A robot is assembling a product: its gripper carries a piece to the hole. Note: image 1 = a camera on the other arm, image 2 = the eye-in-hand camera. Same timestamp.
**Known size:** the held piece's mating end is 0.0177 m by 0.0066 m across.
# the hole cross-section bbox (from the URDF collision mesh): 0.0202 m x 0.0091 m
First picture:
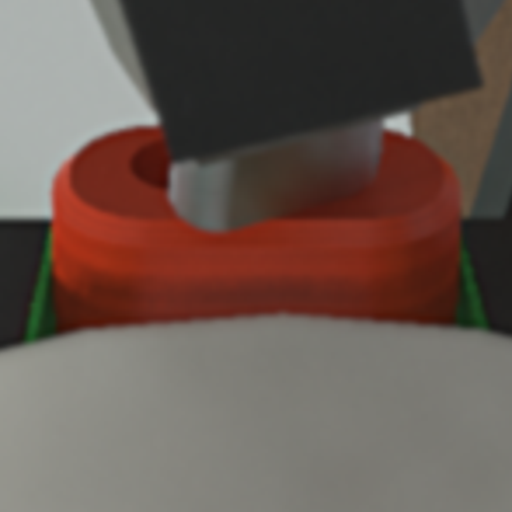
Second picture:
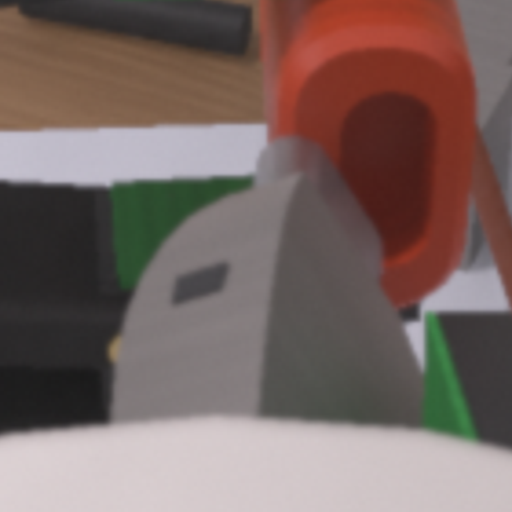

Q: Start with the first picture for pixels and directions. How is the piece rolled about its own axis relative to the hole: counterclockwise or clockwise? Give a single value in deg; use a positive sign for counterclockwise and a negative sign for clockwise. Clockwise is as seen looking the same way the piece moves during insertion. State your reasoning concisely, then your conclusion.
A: Across its tip, its midline runs from (179, 214) to (363, 164)
Matched to the hole, that would run from (168, 180) to (380, 197)
So it's rolled about 29° counterclockwise
=> +29
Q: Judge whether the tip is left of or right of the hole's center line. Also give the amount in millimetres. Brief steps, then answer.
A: Tip at (274, 189), hole at (253, 163)
Gap along the axis ≈ 1.1 mm
Pushed straight in, it lands at (274, 201)
Its miss has a component of 20.8 px right
Scale that way ≈ 12.56 px/mm
Offset = 20.8 / 12.56 = 1.7 mm
=> Right, 1.7 mm
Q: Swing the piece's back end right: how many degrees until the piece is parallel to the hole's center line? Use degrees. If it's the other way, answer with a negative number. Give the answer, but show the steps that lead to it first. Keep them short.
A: Tip at (274, 189)
10 mm back along its center line: (288, 81)
If it were straight, that would be at (275, 71)
The difference has a component of 12.8 px right
At about 13.19 px/mm, that's 12.8 / 13.19 = 1.0 mm
Its back end leans asin(1.0 / 10) = 6° that way, so its tip points left
=> -6
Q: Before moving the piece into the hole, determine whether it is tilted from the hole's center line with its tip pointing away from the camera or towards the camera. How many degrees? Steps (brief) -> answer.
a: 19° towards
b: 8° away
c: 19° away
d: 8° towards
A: If it were straight, the piece would be seen about 61° from end-on
It's seen about 53° from end-on
Its back end leans 61 - 53 = 8° towards the camera, so its tip points away from the camera
=> b
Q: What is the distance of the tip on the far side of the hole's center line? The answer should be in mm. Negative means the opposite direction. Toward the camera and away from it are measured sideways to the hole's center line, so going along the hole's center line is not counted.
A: -6.1
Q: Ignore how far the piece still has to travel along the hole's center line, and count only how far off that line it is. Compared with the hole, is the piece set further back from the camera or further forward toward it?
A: Further forward
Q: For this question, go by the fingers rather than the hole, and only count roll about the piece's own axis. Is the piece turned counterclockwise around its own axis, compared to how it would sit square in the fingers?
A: Yes
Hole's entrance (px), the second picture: (386, 181)
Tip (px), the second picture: (321, 201)
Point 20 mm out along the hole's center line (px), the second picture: (409, 326)
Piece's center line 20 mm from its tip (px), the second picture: (302, 364)
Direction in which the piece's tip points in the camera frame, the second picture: [0.14, -0.51, 0.85]
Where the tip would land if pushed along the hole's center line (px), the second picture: (320, 194)
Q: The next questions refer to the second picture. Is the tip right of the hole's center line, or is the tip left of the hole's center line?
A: Left
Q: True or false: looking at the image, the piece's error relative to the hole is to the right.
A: False
